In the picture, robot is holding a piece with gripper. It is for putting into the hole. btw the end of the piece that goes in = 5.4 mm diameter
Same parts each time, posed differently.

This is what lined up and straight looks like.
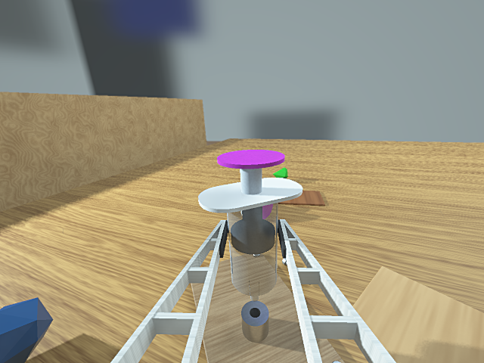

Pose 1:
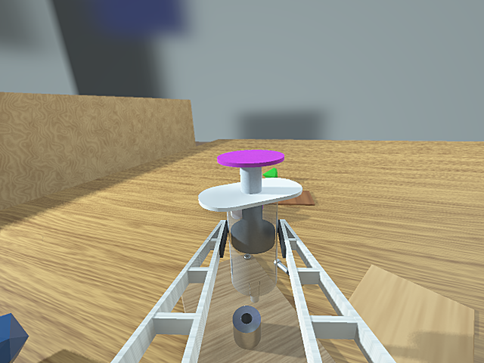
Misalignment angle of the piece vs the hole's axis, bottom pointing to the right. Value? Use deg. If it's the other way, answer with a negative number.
0

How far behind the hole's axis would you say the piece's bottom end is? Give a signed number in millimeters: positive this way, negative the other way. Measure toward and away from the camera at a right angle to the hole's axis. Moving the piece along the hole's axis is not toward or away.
2.7

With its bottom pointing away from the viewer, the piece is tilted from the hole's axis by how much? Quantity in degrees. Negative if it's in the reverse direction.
-1

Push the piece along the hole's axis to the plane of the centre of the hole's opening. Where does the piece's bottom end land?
(255, 313)

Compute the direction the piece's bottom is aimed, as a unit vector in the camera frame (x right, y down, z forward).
[0.04, 0.95, 0.31]

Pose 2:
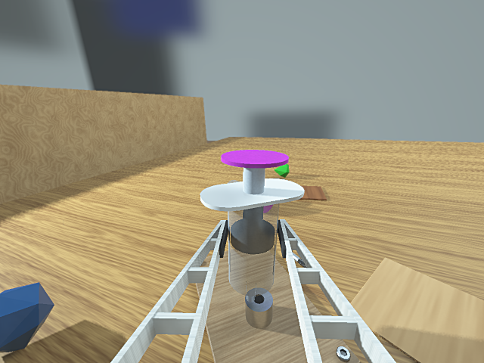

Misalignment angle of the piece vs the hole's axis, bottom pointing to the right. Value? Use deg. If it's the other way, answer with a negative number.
-2

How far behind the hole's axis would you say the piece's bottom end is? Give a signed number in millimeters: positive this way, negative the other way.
-2.2

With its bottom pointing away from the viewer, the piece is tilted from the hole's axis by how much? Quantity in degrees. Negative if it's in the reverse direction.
0

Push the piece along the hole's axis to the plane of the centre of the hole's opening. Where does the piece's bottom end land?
(250, 302)

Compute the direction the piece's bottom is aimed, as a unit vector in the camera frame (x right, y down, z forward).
[-0.01, 0.95, 0.33]

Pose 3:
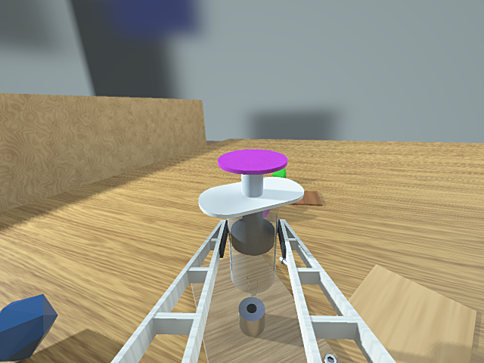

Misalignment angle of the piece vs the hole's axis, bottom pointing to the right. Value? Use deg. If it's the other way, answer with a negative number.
-1

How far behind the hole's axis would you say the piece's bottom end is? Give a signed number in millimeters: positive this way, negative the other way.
-0.9

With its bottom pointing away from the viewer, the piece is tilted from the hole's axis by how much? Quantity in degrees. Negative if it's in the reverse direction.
4

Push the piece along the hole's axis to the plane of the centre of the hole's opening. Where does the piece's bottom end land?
(253, 309)

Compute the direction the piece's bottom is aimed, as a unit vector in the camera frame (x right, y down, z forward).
[0.02, 0.91, 0.41]
